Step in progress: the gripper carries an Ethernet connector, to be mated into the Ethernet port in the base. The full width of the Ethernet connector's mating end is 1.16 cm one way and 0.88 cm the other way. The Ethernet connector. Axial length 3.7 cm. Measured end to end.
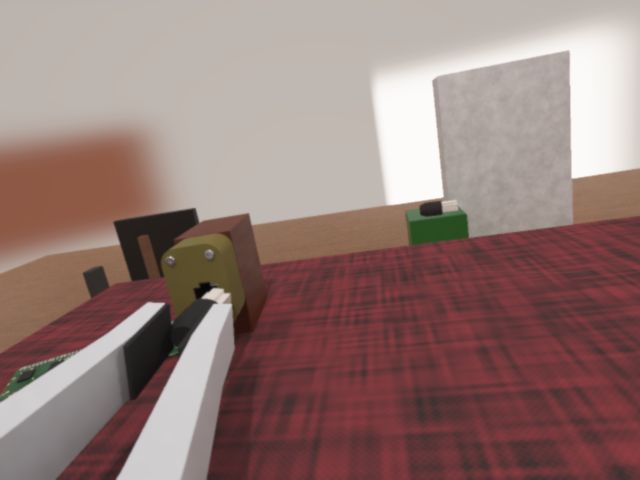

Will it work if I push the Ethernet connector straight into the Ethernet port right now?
Not yet. Tilt the Ethernet connector's tail end 6 deg right, pivoting on its tip. Twist it 10 deg counterclockwise, as seen from its tail end. Move the Ethernet connector 7.3 mm left and 1.0 mm up in the image. Then guide it straight in.
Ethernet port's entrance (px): [207, 293]
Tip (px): [219, 299]
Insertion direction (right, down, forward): [0.03, -0.25, 0.97]
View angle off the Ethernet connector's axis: 32 deg
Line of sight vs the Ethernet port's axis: 28 deg
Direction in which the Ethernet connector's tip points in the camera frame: [0.13, -0.27, 0.95]
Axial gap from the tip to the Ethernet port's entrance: 4.5 mm
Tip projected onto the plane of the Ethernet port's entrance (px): [222, 295]
